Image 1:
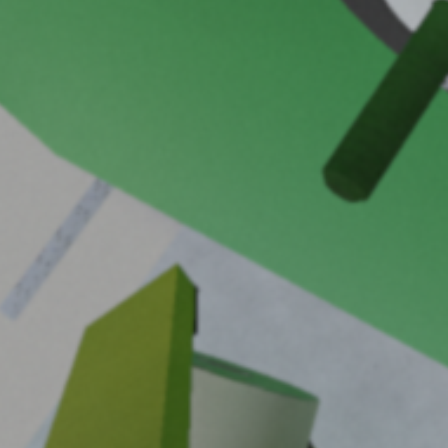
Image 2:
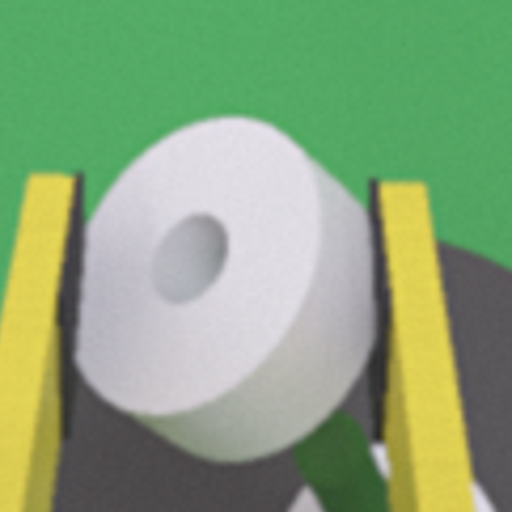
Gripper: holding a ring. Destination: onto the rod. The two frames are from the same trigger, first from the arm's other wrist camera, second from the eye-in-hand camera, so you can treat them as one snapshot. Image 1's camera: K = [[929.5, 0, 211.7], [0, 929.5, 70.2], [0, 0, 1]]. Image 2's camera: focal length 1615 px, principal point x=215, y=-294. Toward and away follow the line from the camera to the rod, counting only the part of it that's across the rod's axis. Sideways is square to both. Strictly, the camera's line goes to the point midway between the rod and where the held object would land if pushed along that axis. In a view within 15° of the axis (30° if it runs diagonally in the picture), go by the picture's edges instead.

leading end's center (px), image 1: x=224, y=366
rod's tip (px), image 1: x=339, y=192
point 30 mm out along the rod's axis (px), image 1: x=213, y=383
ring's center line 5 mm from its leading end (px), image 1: x=212, y=406
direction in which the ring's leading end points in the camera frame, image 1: [0.30, -0.93, 0.22]
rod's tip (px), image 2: x=326, y=441
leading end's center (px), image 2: x=258, y=310
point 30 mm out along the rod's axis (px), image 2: x=250, y=296
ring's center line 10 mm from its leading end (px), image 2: x=194, y=261
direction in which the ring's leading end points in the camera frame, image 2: [0.55, 0.62, 0.56]
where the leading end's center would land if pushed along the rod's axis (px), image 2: x=327, y=441
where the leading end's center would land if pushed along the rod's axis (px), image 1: x=339, y=192

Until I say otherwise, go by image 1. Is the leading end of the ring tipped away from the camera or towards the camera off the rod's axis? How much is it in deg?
6.3 degrees towards

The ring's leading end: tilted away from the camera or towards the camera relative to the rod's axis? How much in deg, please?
6.3 degrees towards

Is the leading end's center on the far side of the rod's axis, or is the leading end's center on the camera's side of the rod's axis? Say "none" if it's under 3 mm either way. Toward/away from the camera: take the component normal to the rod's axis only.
none

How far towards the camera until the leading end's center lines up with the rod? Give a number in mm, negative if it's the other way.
0

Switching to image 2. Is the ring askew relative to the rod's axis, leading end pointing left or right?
right
